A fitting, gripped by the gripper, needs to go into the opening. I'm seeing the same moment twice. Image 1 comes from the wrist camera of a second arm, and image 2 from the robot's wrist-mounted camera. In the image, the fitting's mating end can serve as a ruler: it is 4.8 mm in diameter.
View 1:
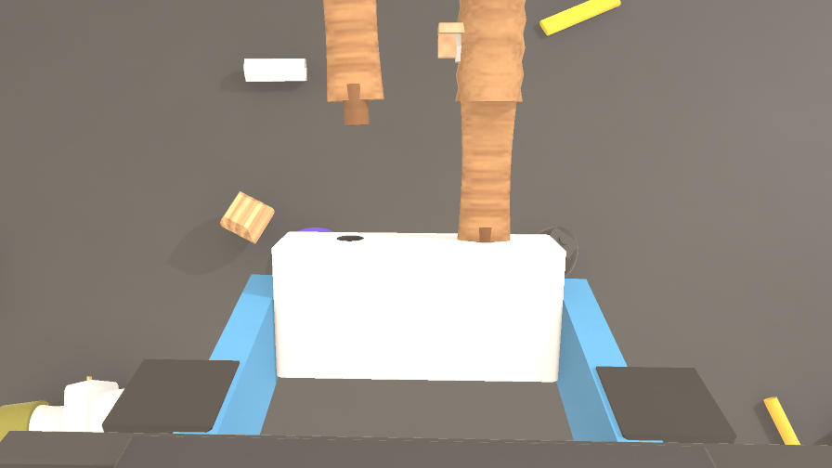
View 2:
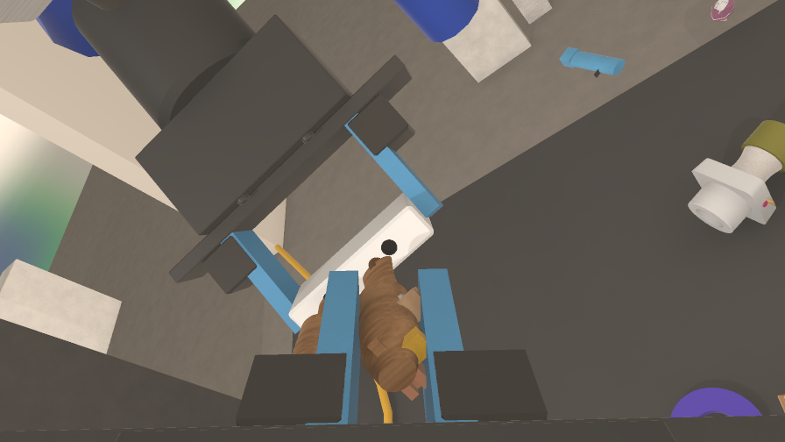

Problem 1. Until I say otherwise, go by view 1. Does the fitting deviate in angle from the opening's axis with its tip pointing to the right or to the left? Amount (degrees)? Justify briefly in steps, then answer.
Tip at (357, 125)
20 mm back along its center line: (350, 18)
If it were straight, that would be at (355, 17)
The difference has a component of 5.3 px to the left
At about 5.31 px/mm, that's 5.3 / 5.31 = 1.0 mm
Its back end leans asin(1.0 / 20) = 3° that way, so its tip points to the right
Answer: 3° right

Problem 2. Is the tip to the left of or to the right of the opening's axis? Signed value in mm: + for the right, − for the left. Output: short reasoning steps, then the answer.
Tip at (357, 125), opening at (350, 238)
Gap along the axis ≈ 23.5 mm
Pushed straight in, it lands at (358, 242)
Its miss has a component of 7.9 px to the right
Scale that way ≈ 4.86 px/mm
Offset = 7.9 / 4.86 = 1.6 mm
Answer: 1.6

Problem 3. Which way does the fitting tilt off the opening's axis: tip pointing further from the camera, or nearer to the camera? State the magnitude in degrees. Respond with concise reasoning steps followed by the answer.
If it were straight, the fitting would be seen about 89° from end-on
It's seen about 92° from end-on
Its back end leans 92 - 89 = 3° further from the camera, so its tip points nearer to the camera
Answer: 3° nearer

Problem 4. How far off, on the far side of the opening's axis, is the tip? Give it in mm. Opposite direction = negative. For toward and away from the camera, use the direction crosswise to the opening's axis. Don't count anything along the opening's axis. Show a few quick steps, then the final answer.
View 1: tip at (357, 125), opening at (350, 238)
View 2: tip at (376, 264), opening at (389, 247)
Let g be the gap along the axis, d the offset away from view 1's camera, and s the offset to the right in view 1
s ≈ 1.6 mm
In view 1 it looks 22.0 mm out along the axis: 0.98 g + 0.22 d = 22.0
In view 2 it looks -4.1 mm across the axis (right is positive): 0.74 d - 0.68 s = -4.1
Solving: g = 23.4 mm, d = -4.1 mm
Answer: -4.1
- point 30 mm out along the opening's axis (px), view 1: (348, 91)
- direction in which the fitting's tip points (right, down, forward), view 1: [0.05, 0.99, 0.15]
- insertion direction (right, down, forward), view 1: [-0.01, 0.98, 0.20]
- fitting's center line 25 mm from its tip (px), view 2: (381, 294)
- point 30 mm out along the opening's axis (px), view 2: (390, 276)
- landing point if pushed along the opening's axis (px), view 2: (377, 243)

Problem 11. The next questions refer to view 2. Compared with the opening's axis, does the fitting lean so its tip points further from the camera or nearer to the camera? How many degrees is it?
0°
